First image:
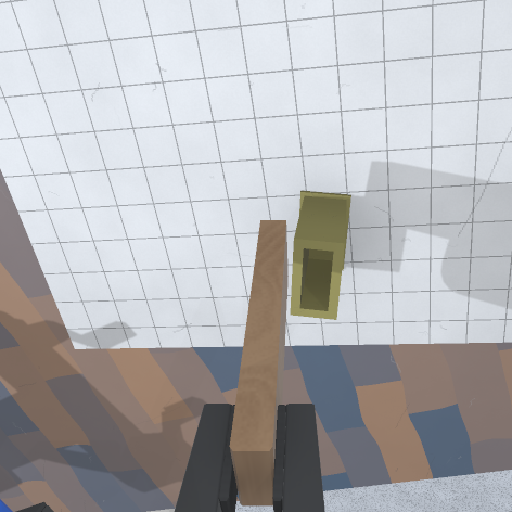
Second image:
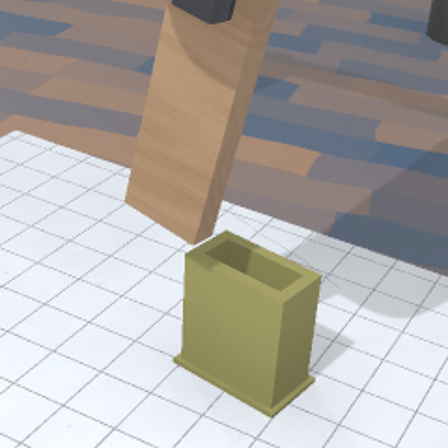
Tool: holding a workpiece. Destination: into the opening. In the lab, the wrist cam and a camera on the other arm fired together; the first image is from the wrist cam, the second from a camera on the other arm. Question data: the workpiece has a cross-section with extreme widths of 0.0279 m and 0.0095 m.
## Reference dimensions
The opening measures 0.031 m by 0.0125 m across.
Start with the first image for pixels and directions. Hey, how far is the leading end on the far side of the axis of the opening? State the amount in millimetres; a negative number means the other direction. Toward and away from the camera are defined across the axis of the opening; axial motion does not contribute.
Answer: -20.1

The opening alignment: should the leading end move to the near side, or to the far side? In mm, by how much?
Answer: 20.1 mm to the far side

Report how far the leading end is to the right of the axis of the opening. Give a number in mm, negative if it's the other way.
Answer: -19.0

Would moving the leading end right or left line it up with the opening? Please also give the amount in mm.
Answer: 19.0 mm right

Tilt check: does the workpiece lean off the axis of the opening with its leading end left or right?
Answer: left

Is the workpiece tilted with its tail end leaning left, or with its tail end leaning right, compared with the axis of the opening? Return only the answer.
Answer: right

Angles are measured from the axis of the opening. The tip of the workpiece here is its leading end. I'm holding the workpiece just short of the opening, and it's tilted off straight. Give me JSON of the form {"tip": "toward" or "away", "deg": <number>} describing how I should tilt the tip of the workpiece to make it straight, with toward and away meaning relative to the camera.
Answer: {"tip": "away", "deg": 8}

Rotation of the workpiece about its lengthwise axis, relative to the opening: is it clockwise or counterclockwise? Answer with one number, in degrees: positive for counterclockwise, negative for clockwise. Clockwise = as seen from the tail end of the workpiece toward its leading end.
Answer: 3

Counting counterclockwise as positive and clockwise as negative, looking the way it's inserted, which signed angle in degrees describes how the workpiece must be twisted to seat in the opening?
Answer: -3°
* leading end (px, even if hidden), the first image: (275, 248)
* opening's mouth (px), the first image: (316, 280)
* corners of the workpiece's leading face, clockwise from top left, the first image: (262, 220), (284, 220), (286, 273), (266, 273)
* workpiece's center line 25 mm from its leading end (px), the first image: (271, 295)
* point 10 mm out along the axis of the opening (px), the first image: (314, 294)
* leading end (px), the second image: (167, 220)
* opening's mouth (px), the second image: (253, 264)
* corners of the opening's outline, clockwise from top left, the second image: (203, 253), (228, 239), (303, 275), (280, 291)
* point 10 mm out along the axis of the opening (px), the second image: (255, 237)
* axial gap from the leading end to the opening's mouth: 13.5 mm
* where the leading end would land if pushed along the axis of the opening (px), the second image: (166, 257)
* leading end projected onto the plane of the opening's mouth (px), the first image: (280, 231)
